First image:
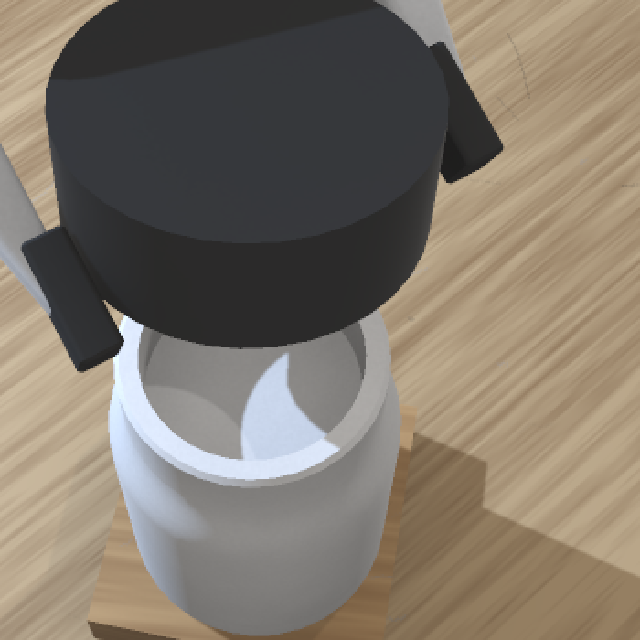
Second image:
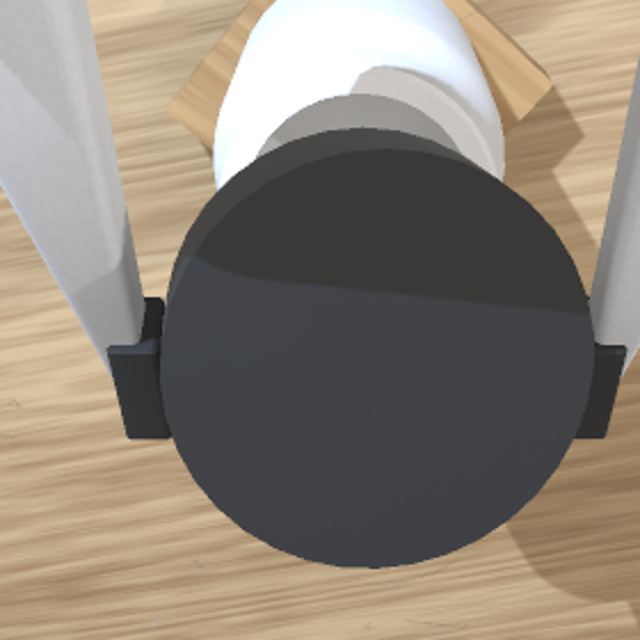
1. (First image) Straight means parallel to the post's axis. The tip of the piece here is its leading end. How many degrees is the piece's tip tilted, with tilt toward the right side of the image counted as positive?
-2°

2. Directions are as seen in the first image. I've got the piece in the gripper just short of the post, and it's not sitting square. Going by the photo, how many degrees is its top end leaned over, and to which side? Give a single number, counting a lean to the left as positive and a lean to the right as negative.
-2°

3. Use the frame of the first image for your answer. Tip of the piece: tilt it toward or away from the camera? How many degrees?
Away, 11°
